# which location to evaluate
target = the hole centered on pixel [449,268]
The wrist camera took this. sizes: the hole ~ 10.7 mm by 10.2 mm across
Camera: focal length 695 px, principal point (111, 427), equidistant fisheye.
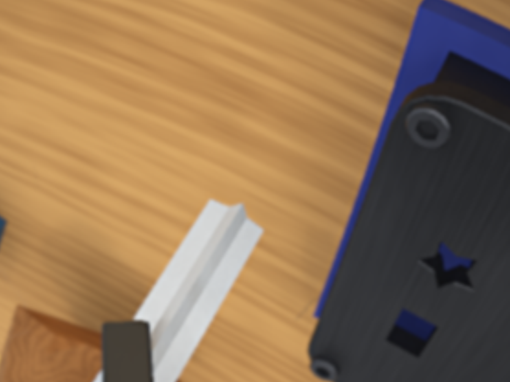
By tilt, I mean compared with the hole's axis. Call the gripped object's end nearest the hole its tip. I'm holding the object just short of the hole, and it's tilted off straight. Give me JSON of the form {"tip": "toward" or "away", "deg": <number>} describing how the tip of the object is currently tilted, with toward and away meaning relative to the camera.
{"tip": "toward", "deg": 7}
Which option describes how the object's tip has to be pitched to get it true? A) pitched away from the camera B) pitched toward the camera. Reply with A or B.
A
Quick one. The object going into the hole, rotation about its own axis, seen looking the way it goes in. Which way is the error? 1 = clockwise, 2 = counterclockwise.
2
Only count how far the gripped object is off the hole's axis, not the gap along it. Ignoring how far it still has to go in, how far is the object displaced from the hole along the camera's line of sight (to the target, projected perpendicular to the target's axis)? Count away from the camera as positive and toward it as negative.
+2.7 mm
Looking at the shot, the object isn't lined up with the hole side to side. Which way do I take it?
Right
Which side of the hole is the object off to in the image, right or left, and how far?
Left, 34.6 mm
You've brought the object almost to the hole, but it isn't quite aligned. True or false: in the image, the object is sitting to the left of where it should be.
True
